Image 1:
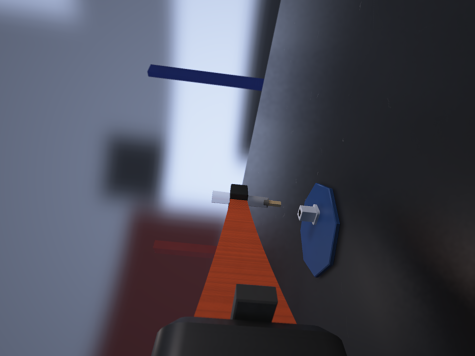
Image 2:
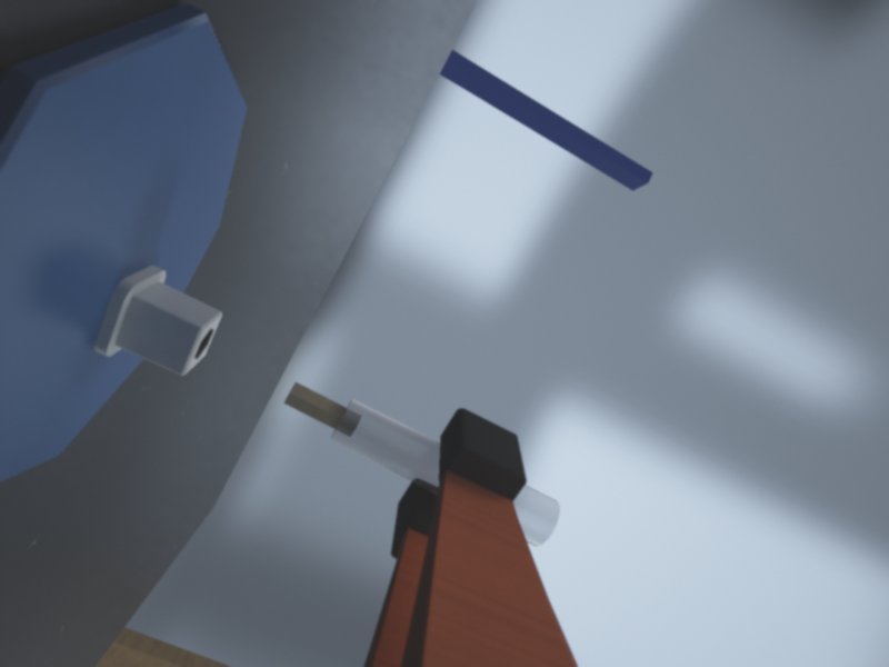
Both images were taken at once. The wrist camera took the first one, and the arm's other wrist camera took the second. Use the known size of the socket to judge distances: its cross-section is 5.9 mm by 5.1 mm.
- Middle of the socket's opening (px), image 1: (299, 212)
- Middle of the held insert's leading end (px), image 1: (280, 204)
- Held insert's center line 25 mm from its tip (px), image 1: (250, 200)
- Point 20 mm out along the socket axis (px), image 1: (275, 210)
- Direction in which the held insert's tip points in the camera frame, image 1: [0.99, 0.12, 0.08]
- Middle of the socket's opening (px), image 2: (204, 343)
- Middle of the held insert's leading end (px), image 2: (289, 392)
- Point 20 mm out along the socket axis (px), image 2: (312, 394)
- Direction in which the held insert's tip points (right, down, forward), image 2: [-0.86, -0.48, -0.16]
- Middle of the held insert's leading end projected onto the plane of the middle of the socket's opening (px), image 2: (205, 353)
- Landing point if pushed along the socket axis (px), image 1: (299, 206)
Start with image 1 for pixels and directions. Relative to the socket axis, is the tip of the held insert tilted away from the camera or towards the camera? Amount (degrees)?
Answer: 2° away
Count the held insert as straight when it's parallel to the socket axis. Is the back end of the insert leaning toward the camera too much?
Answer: Yes
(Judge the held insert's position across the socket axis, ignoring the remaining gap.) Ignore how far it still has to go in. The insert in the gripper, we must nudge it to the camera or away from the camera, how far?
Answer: To the camera, 1.0 mm.
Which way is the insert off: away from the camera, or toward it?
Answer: away
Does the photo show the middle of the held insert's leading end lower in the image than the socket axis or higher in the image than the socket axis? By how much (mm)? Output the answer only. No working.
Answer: 5.3 mm higher
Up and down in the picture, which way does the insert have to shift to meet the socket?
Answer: Down
